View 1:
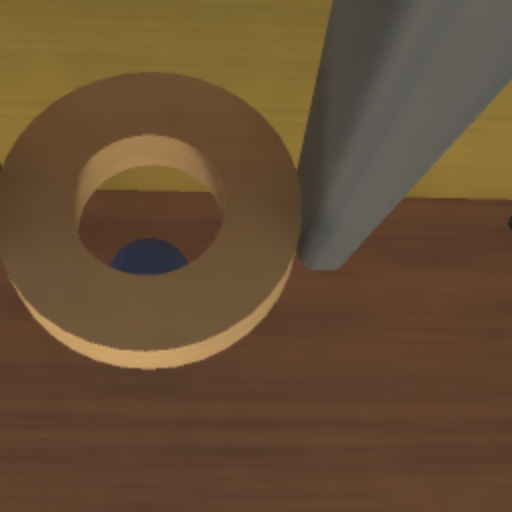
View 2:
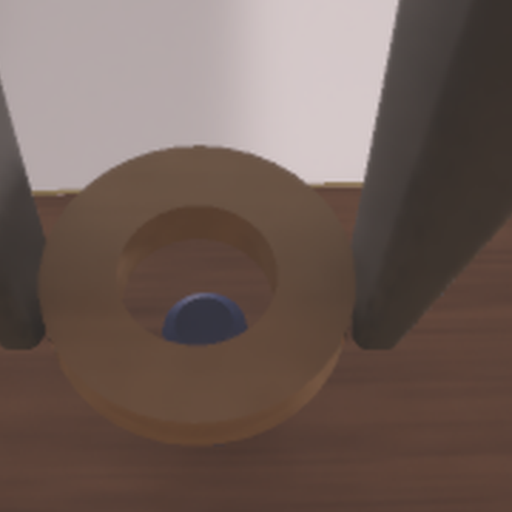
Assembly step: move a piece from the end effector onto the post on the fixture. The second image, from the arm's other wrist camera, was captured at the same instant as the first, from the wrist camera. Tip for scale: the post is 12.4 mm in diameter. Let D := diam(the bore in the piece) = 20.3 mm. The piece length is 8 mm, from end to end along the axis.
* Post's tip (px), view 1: (149, 272)
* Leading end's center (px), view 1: (151, 229)
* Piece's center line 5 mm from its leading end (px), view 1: (149, 214)
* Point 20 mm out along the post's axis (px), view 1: (151, 220)
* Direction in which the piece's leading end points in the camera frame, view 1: [-0.01, 0.35, 0.94]
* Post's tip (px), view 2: (203, 322)
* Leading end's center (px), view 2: (197, 303)
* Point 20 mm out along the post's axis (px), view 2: (193, 244)
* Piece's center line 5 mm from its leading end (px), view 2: (197, 285)
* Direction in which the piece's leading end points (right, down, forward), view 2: [-0.05, 0.40, 0.91]
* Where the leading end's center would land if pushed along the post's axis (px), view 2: (203, 339)
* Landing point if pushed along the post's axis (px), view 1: (150, 254)

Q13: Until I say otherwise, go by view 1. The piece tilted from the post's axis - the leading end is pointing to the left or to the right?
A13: Right

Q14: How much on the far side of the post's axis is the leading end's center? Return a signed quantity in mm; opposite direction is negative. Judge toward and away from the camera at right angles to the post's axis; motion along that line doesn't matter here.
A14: 2.8

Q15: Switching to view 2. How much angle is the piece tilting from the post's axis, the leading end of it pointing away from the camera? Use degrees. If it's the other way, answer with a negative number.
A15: 3
